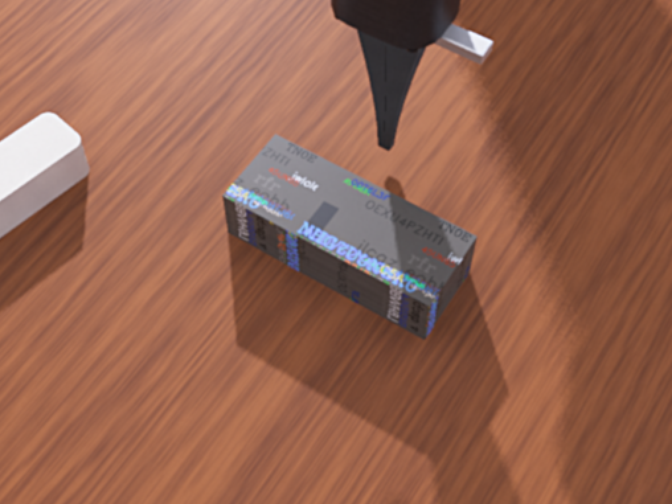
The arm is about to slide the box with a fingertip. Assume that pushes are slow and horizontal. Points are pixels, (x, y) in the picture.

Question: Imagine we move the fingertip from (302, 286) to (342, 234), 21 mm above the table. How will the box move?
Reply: It slides along with almost no turn.
